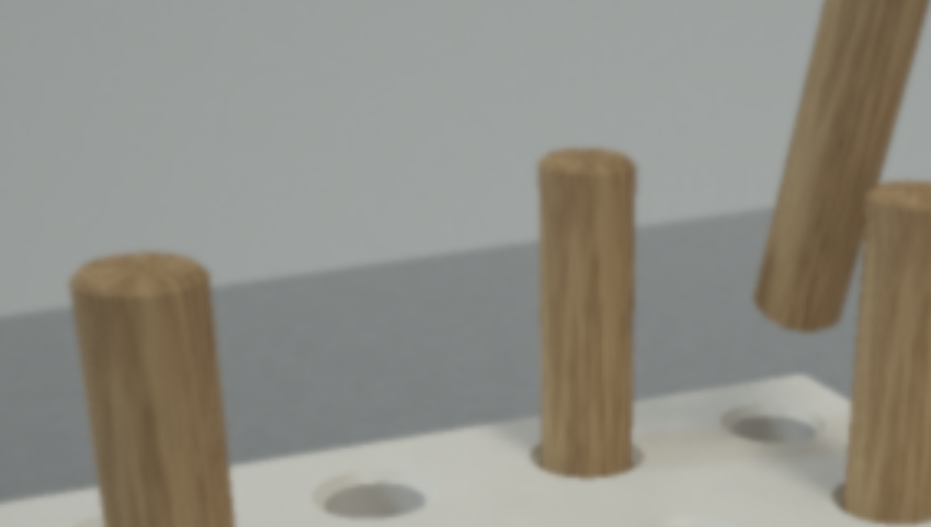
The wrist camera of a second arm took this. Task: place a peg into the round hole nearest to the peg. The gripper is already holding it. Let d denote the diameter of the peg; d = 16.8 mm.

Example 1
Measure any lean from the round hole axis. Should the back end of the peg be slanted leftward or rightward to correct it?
It should be slanted leftward.
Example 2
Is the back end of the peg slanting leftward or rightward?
It slants rightward.
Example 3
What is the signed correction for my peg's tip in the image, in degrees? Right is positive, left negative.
10°
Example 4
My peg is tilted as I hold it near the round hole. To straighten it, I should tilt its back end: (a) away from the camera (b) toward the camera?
a
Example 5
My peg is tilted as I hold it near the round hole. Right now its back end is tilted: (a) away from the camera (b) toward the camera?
b
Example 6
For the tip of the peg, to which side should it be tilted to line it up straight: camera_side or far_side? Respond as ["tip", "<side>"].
["tip", "camera_side"]
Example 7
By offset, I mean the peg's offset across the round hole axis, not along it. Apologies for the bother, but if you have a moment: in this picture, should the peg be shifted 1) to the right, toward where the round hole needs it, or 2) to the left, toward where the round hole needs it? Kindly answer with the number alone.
2
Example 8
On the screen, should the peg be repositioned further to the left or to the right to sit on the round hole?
It should be repositioned further to the left.
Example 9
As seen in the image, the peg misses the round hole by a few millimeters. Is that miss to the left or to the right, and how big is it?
To the right, 3.2 mm
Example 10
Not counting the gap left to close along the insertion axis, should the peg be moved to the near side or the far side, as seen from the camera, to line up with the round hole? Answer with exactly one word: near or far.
far
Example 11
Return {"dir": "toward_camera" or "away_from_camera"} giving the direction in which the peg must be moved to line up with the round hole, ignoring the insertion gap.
{"dir": "away_from_camera"}
